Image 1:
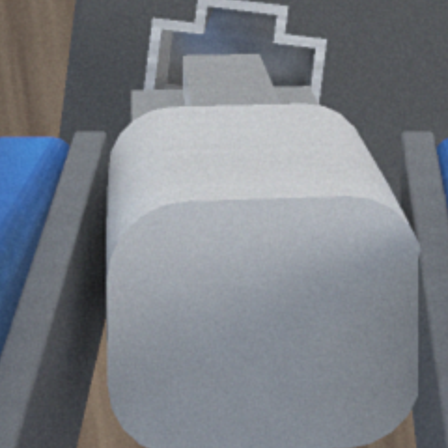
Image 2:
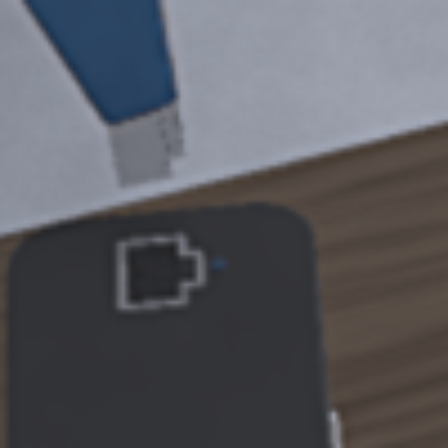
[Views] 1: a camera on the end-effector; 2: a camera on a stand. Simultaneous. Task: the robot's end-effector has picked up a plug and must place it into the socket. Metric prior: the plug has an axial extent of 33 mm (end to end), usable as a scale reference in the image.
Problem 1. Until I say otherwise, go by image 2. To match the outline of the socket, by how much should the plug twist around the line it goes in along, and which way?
Clockwise, 7°.

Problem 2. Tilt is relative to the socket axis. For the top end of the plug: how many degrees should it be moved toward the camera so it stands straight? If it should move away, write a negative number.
-7°

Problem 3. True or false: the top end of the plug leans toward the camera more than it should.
True

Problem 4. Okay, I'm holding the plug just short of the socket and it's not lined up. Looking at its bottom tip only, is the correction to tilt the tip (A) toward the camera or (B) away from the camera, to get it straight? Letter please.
A
